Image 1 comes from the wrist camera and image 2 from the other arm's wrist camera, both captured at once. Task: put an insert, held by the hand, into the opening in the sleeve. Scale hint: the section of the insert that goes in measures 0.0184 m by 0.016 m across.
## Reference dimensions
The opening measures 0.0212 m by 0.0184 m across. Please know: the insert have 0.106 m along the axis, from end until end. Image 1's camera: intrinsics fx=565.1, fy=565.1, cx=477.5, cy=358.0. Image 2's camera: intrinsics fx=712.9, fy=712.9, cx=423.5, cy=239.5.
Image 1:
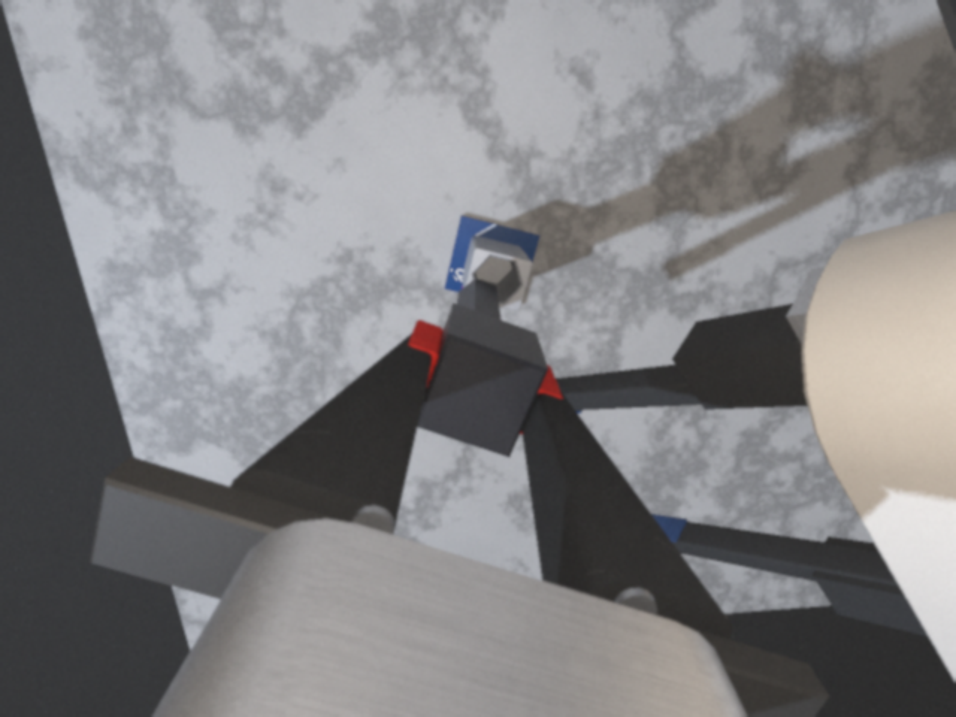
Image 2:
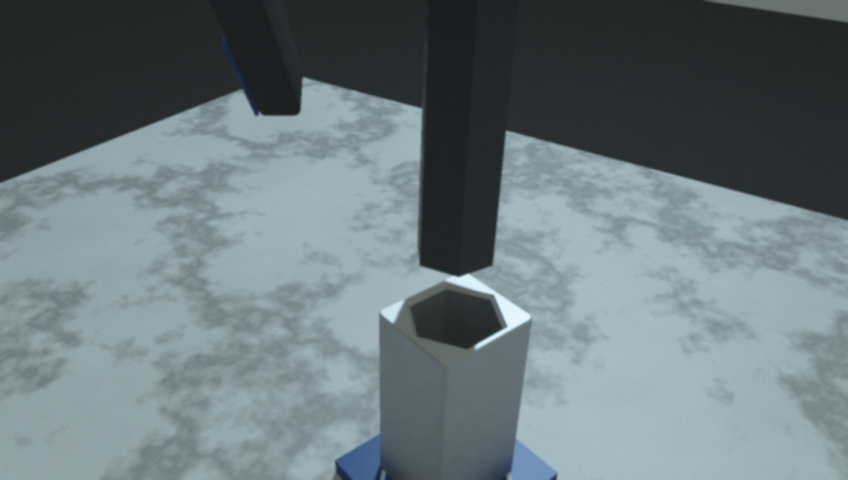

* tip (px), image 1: (479, 299)
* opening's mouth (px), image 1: (497, 280)
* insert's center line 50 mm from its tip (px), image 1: (479, 333)
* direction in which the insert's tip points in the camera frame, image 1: [0.00, -0.33, 0.94]
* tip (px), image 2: (454, 254)
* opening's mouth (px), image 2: (455, 314)
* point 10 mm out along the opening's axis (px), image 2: (458, 276)
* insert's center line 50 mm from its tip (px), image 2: (469, 25)
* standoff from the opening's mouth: 8.5 mm
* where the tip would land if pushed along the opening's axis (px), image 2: (452, 285)
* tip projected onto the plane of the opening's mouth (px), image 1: (478, 295)
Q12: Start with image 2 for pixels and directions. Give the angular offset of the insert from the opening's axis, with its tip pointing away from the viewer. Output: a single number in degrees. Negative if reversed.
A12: -2
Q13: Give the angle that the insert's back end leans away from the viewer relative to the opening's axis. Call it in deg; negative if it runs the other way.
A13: +2
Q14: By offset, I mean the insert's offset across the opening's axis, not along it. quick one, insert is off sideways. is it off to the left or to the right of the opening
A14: to the left
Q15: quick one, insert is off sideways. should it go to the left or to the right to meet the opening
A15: to the right
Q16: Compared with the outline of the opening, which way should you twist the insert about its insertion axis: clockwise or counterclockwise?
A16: Twist it counterclockwise.
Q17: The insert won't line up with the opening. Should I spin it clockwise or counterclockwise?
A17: Spin it 7° counterclockwise.
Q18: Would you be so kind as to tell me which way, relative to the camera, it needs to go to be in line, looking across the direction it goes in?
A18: Toward the camera
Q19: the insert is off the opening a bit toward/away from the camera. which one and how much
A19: away, 10.4 mm
